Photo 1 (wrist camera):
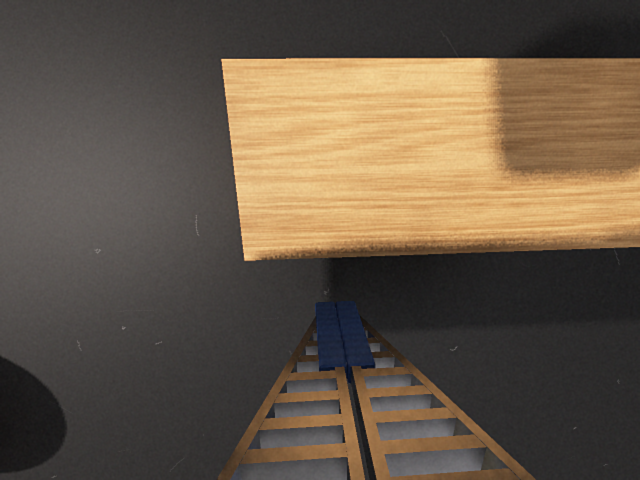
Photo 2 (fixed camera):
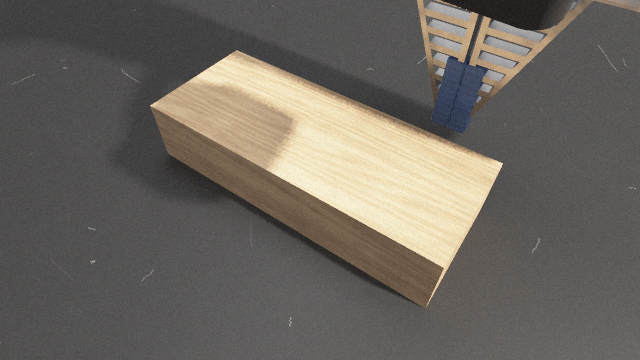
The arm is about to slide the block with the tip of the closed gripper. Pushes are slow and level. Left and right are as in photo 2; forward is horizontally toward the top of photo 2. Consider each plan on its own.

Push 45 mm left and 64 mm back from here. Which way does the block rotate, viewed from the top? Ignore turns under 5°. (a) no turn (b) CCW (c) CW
c

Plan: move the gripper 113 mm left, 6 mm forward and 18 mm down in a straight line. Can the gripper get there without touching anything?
No

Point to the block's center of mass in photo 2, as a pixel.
(315, 158)

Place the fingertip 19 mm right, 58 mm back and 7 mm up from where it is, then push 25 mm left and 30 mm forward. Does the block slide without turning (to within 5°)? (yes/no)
no

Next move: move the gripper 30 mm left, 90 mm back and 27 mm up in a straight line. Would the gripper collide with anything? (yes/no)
yes

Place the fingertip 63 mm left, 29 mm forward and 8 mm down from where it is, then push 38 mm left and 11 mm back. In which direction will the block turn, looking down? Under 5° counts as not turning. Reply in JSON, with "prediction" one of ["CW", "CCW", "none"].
{"prediction": "CCW"}

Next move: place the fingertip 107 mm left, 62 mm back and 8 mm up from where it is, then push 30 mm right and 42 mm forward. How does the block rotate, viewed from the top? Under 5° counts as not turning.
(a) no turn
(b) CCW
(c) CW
c

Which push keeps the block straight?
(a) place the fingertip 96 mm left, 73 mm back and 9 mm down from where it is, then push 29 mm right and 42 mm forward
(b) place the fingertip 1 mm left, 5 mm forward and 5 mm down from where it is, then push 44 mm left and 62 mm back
(a)
